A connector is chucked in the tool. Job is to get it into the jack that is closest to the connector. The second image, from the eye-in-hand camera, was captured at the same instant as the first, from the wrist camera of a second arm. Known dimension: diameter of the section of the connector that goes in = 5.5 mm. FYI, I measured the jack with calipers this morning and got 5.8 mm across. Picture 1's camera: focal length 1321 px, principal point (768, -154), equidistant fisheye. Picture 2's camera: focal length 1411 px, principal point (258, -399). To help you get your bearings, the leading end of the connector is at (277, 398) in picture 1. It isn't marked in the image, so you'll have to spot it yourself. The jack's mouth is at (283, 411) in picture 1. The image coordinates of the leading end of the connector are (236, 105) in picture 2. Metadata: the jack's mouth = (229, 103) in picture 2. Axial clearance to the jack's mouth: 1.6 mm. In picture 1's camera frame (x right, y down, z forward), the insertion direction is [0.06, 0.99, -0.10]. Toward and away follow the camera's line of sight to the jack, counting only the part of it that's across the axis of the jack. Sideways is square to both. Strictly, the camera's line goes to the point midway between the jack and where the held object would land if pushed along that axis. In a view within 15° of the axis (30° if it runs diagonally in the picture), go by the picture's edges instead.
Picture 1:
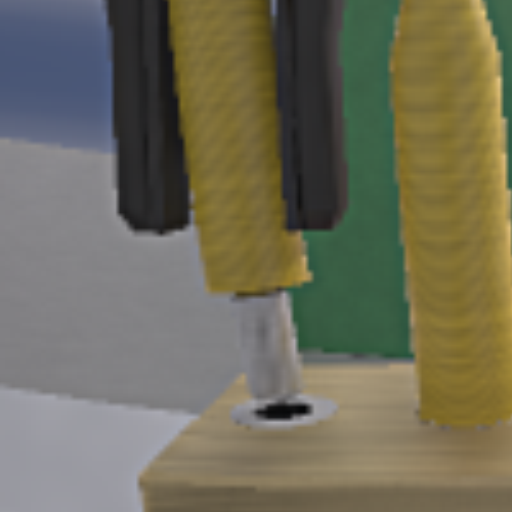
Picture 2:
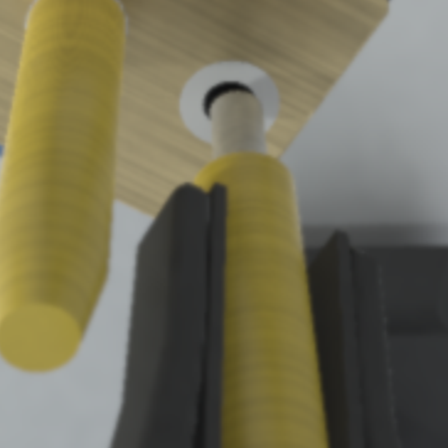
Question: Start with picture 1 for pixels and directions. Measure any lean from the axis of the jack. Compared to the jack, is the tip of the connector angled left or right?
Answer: Right.
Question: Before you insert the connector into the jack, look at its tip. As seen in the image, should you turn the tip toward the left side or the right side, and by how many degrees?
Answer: The left side, 4 degrees
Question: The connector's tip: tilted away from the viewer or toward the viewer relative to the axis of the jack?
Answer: Toward
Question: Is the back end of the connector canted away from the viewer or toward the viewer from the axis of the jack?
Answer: Away
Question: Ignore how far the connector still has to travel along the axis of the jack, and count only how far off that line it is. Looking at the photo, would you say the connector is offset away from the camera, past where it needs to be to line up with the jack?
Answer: No
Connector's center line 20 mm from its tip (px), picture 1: (243, 192)
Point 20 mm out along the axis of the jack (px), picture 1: (261, 208)
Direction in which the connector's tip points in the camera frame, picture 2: [-0.08, -0.42, 0.90]
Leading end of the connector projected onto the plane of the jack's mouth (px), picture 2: (235, 95)
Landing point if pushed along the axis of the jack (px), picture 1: (280, 414)
